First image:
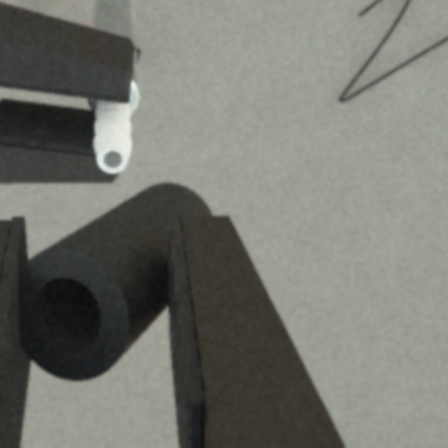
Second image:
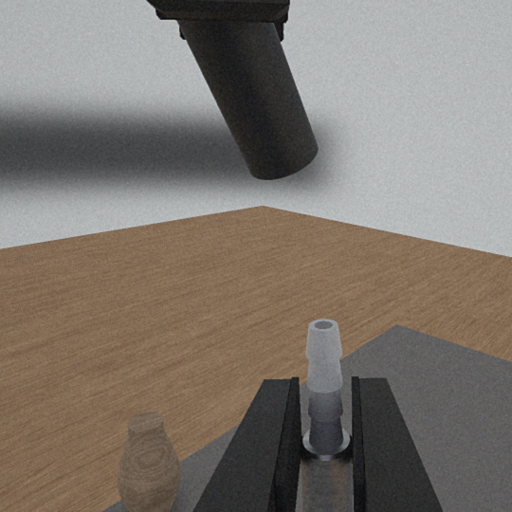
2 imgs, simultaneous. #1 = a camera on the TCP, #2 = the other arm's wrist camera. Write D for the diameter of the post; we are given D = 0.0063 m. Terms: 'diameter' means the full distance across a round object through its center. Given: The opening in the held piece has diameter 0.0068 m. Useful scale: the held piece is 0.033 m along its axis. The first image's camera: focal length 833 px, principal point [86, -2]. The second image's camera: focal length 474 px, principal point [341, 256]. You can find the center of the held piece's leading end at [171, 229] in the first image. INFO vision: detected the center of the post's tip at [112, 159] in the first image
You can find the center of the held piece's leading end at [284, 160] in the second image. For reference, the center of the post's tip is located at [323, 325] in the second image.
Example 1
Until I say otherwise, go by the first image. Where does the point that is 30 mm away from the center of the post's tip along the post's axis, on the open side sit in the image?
[112, 278]
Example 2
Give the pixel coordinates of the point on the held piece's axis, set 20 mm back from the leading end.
[116, 274]
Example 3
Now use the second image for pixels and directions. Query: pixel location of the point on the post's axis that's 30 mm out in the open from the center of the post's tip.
[318, 143]
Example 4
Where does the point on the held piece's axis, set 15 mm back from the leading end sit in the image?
[247, 73]
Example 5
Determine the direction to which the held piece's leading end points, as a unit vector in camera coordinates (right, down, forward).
[0.28, 0.73, 0.63]
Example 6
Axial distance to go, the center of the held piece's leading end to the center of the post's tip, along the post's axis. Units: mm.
27 mm
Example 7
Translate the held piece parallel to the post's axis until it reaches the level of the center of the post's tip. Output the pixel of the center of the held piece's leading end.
[291, 309]
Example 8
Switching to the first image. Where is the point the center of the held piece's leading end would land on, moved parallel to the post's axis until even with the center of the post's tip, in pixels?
[160, 130]
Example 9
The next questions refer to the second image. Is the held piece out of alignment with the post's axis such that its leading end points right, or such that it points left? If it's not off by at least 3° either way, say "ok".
Right
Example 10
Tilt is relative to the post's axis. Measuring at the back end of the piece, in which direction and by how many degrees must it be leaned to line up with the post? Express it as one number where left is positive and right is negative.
-17.8°
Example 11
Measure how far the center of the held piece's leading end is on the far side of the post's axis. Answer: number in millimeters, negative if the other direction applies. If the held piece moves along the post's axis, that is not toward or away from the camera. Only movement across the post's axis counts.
7
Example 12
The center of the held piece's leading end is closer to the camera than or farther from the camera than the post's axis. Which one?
Farther
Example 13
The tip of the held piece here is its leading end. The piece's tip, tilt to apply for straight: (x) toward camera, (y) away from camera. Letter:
x
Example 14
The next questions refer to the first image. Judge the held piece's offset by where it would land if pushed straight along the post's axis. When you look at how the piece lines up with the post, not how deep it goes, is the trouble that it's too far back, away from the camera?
No
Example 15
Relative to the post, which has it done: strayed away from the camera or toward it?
toward
